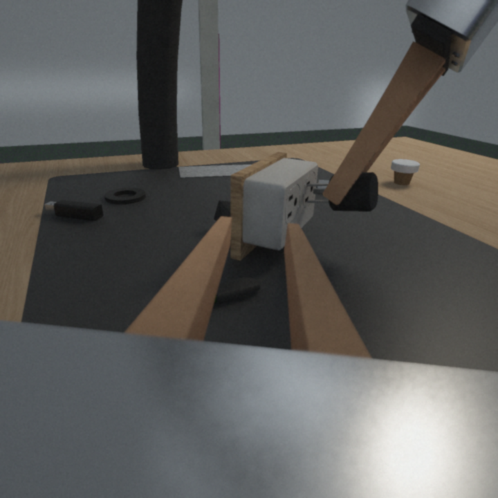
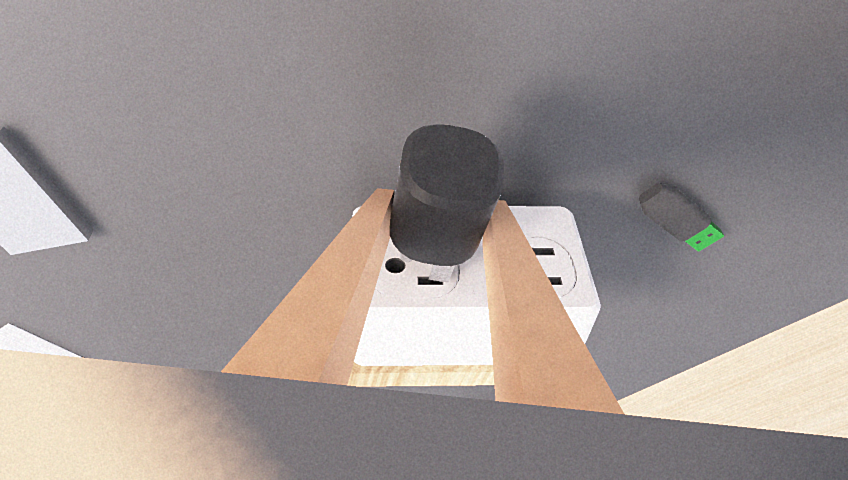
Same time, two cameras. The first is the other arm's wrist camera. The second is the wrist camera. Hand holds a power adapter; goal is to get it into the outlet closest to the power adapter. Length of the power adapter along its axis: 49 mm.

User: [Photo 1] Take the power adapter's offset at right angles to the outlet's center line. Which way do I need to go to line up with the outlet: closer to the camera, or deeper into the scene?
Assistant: Deeper into the scene.
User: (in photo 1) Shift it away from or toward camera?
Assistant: Away
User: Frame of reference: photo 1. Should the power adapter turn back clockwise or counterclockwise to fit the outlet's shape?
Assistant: counterclockwise
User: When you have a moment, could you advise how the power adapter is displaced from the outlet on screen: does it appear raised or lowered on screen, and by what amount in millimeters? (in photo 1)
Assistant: Lowered, 1.6 mm
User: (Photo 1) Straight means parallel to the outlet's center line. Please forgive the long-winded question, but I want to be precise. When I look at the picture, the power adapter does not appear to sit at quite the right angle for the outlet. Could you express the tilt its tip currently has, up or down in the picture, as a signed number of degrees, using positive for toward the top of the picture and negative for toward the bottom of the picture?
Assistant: -9°
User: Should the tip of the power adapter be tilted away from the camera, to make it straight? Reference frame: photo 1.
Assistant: No
